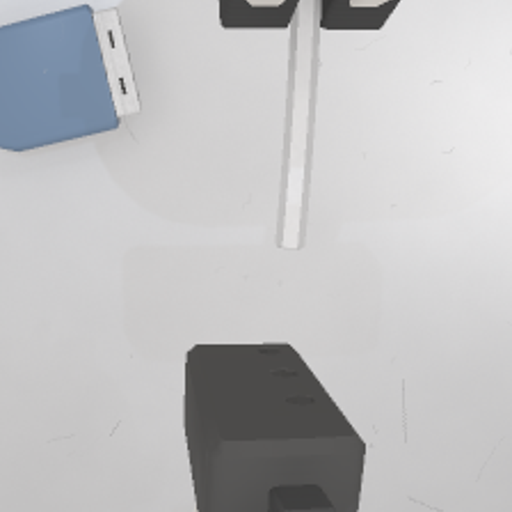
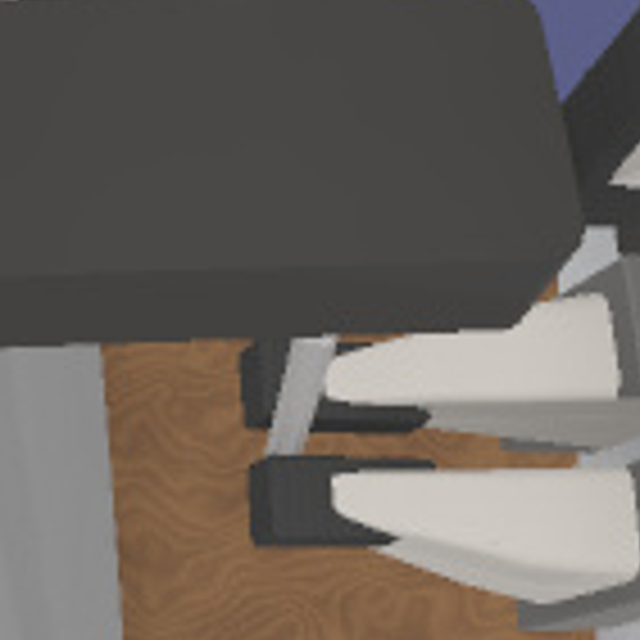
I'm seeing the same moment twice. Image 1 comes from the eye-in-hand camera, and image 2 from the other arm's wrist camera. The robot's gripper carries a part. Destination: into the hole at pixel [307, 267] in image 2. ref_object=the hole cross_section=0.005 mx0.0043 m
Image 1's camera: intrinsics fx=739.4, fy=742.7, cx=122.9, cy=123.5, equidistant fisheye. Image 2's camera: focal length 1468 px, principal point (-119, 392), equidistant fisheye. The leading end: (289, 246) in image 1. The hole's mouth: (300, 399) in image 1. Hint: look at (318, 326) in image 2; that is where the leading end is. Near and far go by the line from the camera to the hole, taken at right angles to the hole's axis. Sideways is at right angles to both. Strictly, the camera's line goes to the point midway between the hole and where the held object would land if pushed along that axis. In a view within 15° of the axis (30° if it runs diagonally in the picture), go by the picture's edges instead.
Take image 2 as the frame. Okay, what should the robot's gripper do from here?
Tilt the part's tail end 4 degrees left, pivoting on its leading end. Turn it 18 degrees clockwise, as seen from its tail end. Move the part 2.9 mm left and 6.1 mm closer to the camera. Then push it straight in.
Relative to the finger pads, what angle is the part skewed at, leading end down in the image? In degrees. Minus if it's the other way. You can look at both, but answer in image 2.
-4
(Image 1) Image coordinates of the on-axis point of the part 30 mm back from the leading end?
(304, 33)
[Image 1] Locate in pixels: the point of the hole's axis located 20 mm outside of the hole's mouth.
(307, 273)
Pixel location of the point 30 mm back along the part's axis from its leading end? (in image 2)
(290, 428)
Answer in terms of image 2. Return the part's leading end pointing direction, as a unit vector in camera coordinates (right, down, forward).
[-0.17, -0.35, -0.92]
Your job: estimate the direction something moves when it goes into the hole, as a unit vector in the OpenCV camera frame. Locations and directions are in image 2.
[-0.12, -0.30, -0.95]
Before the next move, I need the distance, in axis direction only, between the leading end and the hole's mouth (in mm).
24.9 mm
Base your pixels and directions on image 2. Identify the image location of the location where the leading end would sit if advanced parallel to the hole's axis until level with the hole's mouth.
(367, 219)
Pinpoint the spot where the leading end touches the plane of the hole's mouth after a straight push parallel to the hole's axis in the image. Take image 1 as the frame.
(280, 412)
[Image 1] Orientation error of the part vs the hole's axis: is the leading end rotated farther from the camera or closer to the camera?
farther
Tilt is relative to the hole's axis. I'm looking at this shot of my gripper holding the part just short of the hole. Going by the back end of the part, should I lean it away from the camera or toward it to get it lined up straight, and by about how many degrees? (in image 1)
Away from the camera, 2°
